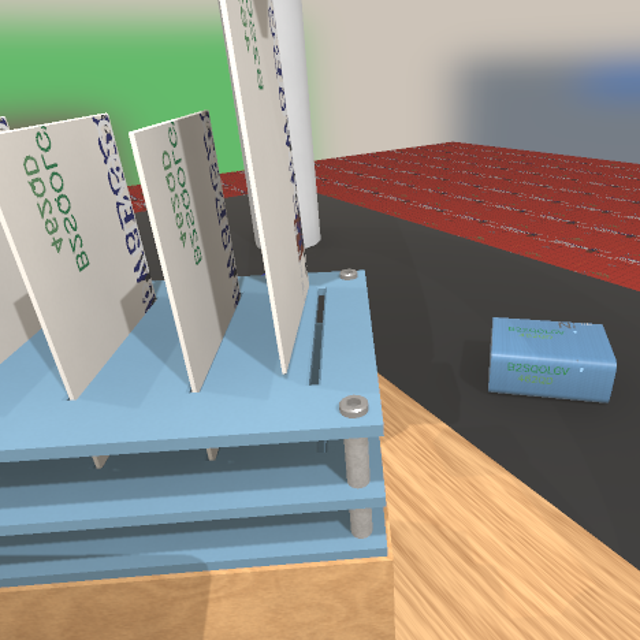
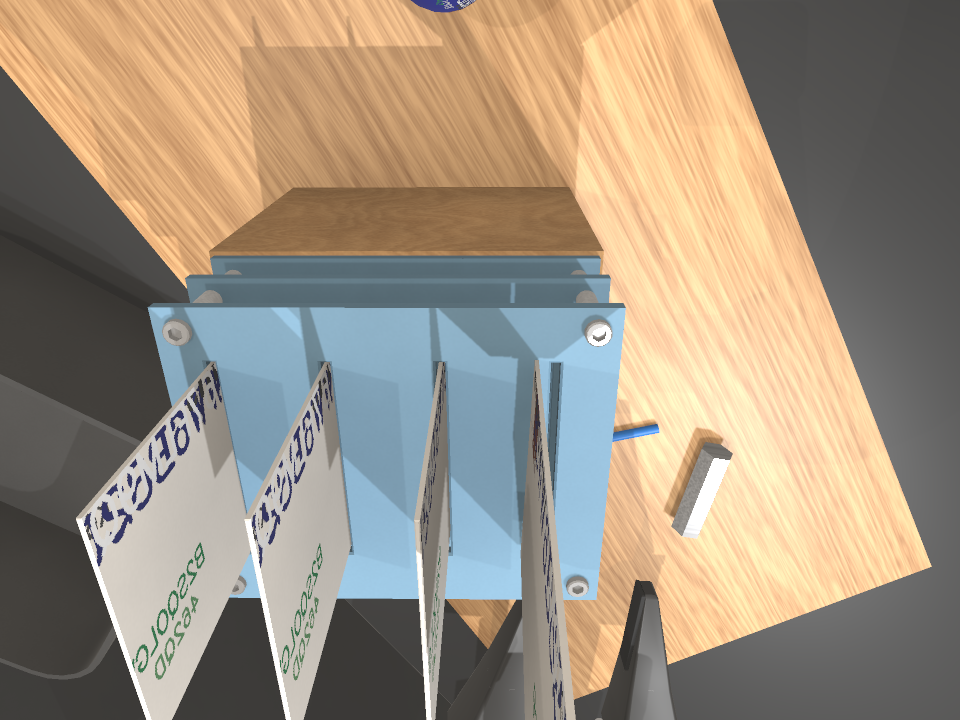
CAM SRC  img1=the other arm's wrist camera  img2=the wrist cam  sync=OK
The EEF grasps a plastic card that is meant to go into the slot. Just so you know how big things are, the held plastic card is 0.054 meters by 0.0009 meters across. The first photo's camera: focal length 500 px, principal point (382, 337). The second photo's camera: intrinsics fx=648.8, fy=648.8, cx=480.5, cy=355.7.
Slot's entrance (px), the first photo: (318, 326)
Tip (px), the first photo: (298, 322)
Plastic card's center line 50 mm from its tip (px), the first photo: (269, 118)
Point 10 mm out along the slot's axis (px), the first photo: (314, 291)
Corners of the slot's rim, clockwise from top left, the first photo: (318, 287), (325, 287), (318, 382), (308, 383)
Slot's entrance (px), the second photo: (550, 466)
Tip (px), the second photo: (529, 462)
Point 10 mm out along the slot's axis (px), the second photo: (554, 492)
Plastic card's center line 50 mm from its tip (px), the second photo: (537, 631)
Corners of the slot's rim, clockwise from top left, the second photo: (551, 364), (561, 364), (550, 553), (542, 553)
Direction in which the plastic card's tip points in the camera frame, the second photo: [0.04, -0.42, 0.91]
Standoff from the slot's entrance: 0.8 mm
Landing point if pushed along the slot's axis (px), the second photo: (528, 460)
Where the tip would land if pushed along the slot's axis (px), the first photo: (298, 324)

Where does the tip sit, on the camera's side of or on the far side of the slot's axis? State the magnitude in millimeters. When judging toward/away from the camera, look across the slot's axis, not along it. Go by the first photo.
Far side, 2.2 mm

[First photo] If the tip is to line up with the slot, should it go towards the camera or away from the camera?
Towards

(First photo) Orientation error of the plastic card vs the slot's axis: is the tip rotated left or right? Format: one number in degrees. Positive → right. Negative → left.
1

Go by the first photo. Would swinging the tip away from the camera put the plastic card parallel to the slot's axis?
Yes

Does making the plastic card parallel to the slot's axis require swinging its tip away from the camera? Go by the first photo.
Yes

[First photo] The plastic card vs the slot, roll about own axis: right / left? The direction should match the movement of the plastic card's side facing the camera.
Left

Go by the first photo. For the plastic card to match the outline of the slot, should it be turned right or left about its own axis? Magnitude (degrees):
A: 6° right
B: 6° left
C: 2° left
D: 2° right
D
